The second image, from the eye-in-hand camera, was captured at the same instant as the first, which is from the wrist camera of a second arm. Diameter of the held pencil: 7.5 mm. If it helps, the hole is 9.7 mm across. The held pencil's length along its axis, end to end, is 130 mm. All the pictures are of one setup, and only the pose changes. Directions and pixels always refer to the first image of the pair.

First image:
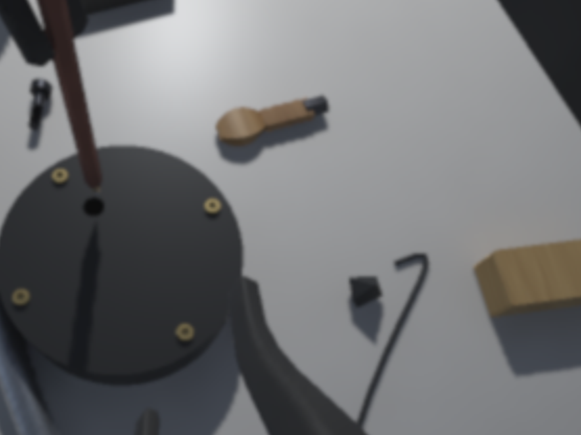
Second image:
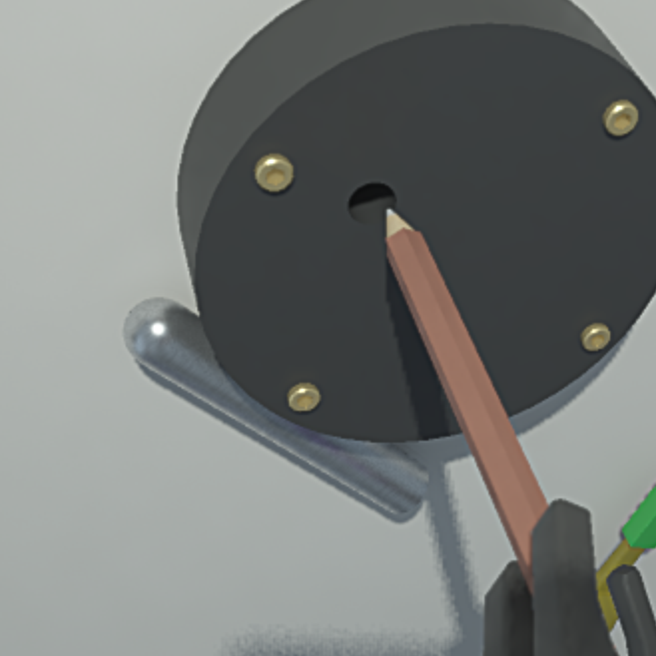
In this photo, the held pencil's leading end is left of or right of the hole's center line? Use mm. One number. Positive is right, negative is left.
2.8

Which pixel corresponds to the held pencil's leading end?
(97, 193)

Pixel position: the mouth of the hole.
(93, 206)

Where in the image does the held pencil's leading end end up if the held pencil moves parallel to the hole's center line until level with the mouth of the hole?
(98, 201)

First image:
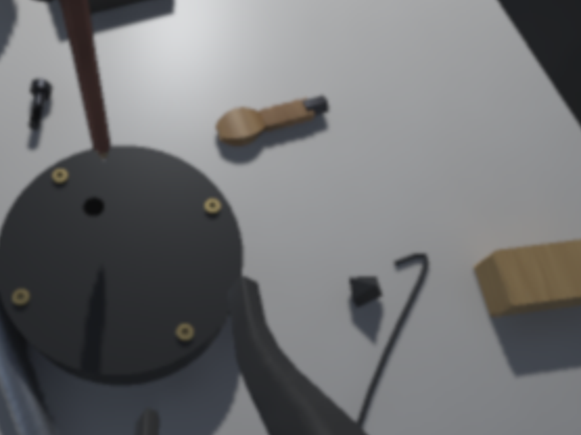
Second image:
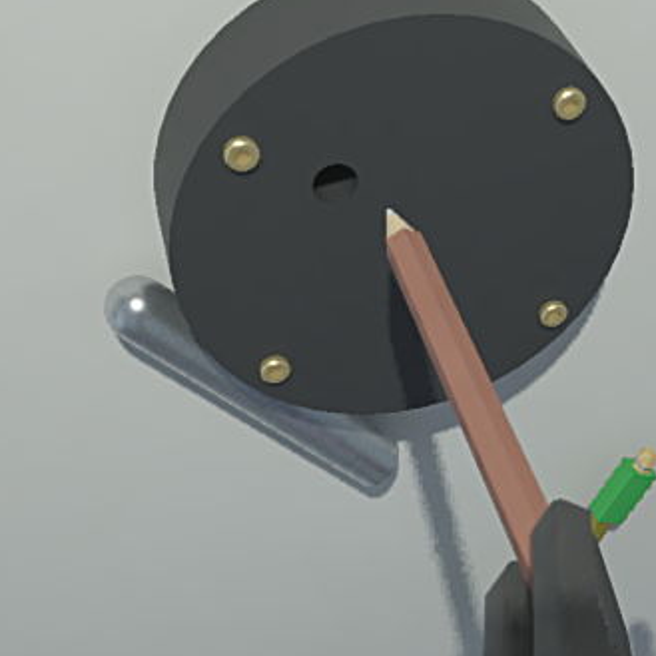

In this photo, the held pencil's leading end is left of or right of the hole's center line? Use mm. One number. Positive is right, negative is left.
8.8

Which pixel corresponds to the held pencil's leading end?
(104, 161)

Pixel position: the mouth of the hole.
(93, 206)

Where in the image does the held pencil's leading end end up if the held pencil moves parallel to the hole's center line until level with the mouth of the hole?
(110, 191)
